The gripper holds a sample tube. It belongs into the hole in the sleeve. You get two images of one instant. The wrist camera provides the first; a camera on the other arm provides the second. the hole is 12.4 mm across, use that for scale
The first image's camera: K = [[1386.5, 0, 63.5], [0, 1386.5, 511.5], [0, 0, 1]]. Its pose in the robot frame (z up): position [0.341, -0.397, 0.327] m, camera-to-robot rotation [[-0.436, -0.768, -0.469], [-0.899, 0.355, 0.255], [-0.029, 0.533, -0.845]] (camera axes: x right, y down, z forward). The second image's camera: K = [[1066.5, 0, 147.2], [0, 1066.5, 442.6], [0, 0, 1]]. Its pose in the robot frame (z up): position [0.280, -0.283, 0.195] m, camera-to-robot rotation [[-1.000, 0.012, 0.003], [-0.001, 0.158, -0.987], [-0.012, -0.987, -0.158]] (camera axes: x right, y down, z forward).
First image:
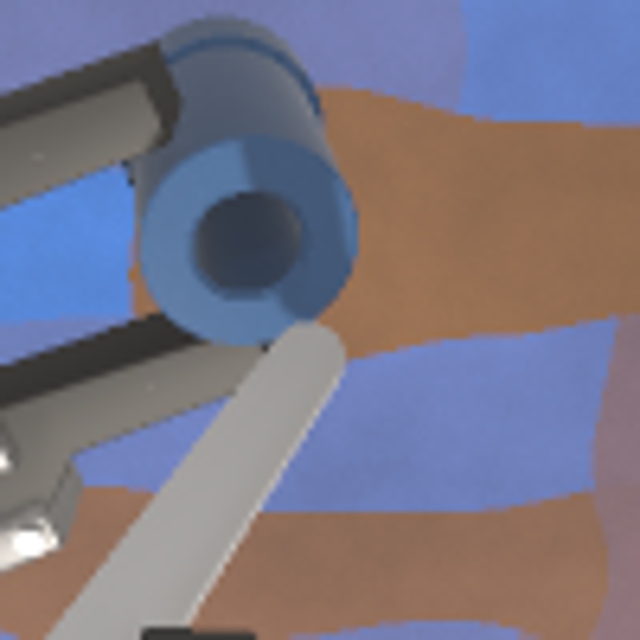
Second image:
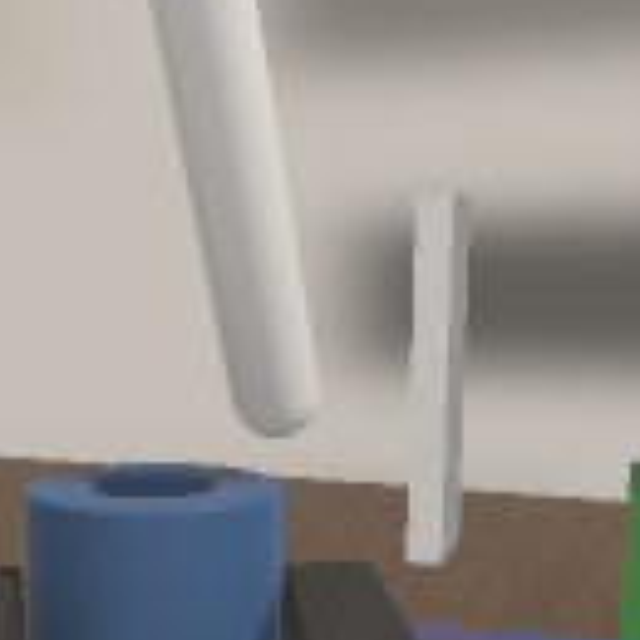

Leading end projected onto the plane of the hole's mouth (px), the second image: (281, 477)

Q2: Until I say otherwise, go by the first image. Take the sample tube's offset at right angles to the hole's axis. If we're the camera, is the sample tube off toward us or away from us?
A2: away from us

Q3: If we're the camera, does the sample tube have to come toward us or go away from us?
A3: toward us
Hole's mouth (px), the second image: (151, 483)
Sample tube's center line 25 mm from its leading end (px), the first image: (256, 433)
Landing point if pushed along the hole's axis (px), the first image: (311, 331)
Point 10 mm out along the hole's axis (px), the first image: (256, 279)
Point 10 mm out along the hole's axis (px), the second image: (150, 382)

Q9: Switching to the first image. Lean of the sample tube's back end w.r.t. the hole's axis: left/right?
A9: Left

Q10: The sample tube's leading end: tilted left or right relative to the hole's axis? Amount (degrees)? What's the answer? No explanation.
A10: 19.5° right

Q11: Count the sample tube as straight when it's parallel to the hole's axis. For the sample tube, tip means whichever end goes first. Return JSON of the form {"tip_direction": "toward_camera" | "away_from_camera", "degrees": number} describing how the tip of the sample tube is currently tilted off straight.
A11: {"tip_direction": "away_from_camera", "degrees": 10.3}
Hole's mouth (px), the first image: (248, 245)
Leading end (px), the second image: (282, 432)
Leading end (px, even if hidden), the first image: (316, 347)

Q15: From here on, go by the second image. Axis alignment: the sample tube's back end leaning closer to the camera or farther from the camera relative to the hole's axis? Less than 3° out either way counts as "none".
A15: Closer
